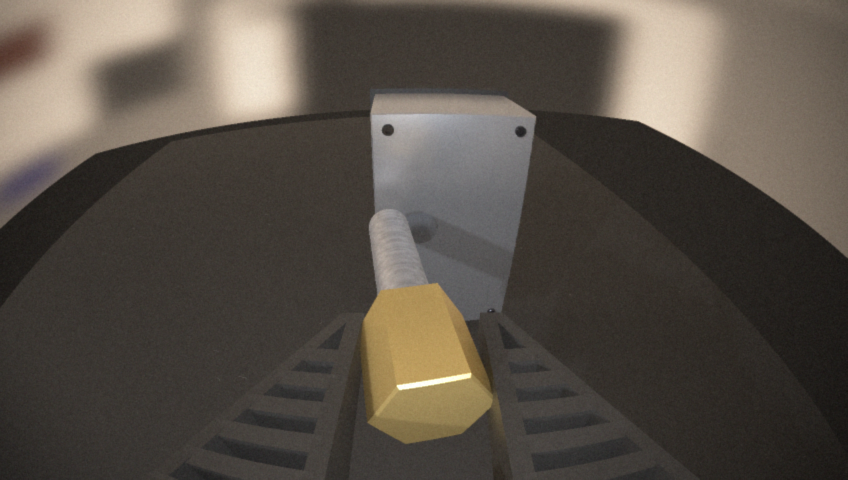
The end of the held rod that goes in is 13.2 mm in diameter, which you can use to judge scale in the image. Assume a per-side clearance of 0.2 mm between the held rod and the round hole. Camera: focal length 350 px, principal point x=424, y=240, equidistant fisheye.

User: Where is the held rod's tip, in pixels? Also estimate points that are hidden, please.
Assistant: x=388, y=226
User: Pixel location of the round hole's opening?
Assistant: x=419, y=228
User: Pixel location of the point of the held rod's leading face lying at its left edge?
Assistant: x=369, y=229
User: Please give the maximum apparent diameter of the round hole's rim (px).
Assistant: 36
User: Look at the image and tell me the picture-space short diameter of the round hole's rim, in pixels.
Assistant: 31
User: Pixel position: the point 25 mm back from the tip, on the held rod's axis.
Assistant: x=398, y=269
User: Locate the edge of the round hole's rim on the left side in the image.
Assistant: x=401, y=229
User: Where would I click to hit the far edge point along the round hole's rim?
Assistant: x=420, y=243
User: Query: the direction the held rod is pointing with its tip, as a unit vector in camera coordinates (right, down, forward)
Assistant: [-0.19, -0.50, 0.84]
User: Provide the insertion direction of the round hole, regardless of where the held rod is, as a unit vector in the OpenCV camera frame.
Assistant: [-0.09, -0.55, 0.83]
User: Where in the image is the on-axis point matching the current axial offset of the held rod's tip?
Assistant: x=422, y=243
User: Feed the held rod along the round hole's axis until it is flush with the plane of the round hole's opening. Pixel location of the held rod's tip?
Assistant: x=388, y=211
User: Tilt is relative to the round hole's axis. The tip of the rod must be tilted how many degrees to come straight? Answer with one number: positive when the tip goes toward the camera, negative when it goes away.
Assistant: +3°
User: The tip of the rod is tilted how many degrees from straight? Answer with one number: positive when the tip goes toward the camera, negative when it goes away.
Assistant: -3°
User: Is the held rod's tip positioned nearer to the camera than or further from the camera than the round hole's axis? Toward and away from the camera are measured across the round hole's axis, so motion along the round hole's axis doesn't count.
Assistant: Nearer
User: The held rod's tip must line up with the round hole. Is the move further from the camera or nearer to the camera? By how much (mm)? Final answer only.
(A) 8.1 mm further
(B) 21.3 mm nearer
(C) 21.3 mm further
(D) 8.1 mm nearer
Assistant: A
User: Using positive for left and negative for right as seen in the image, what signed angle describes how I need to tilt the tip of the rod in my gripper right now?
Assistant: -6°
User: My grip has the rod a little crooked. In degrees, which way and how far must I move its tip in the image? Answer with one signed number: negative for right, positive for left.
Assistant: -6°
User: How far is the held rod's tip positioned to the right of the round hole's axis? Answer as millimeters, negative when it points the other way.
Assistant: -11.0
